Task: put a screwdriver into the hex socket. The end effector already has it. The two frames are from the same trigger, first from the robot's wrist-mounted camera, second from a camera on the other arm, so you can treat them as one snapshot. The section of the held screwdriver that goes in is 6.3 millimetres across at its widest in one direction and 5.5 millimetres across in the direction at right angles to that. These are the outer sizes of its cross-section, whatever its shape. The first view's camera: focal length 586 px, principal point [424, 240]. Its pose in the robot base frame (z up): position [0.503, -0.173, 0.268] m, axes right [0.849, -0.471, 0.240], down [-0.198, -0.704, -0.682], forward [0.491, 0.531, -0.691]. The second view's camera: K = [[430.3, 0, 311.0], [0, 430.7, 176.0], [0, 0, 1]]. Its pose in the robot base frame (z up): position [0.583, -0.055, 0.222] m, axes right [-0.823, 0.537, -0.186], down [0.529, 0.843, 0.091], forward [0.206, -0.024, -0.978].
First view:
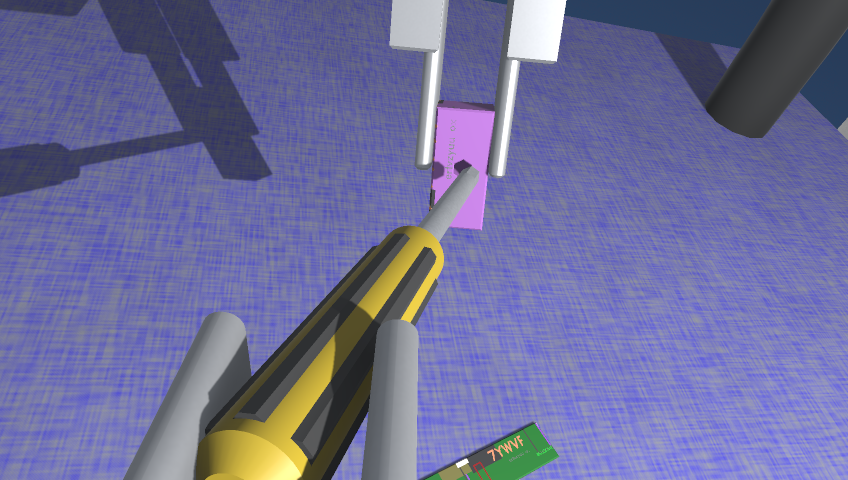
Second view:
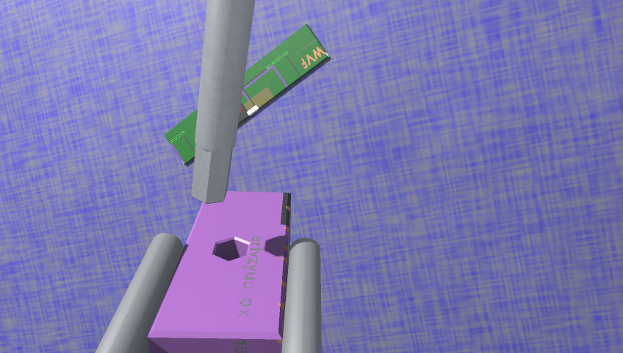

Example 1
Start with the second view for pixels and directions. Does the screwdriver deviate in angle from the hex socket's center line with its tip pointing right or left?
Left
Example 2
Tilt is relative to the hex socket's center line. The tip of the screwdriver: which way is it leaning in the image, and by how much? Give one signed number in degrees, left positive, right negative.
9.4°
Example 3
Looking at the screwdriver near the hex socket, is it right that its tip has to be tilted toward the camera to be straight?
Yes
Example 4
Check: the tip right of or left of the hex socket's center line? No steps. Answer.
Left
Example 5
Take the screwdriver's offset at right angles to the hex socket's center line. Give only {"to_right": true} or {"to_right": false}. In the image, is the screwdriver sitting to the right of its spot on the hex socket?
{"to_right": false}
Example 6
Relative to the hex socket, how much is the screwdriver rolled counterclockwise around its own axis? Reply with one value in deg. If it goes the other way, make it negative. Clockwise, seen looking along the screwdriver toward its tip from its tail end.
0.1
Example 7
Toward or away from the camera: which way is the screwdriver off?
Toward the camera
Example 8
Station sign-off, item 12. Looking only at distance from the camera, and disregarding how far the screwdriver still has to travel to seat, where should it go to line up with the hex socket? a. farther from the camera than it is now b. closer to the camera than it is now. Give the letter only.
a
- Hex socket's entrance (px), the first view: [462, 169]
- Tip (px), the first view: [470, 175]
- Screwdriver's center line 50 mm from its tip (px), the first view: [436, 223]
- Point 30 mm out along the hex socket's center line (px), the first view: [460, 195]
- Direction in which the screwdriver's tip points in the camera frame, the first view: [0.25, -0.34, 0.91]
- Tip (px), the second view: [209, 195]
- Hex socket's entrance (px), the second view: [231, 248]
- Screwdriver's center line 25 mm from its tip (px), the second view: [226, 48]
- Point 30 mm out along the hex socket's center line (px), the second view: [221, 91]
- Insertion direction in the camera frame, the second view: [-0.04, 0.89, 0.46]
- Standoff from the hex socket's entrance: 12 mm
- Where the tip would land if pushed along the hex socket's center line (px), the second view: [214, 253]
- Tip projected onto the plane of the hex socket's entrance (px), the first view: [471, 165]
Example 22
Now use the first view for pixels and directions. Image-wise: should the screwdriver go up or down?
Down
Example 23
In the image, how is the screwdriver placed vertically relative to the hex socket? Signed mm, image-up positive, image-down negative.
+2 mm
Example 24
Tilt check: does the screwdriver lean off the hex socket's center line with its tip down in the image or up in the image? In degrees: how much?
Down, 1.4°
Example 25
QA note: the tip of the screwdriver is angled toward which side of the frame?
Right
